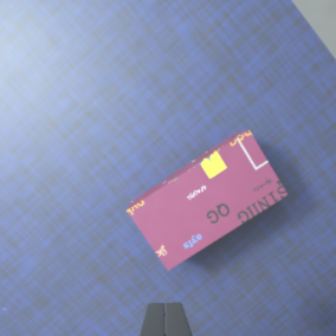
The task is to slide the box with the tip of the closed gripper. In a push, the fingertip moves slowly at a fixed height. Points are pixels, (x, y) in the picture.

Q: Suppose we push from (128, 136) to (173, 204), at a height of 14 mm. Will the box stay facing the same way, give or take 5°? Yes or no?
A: No
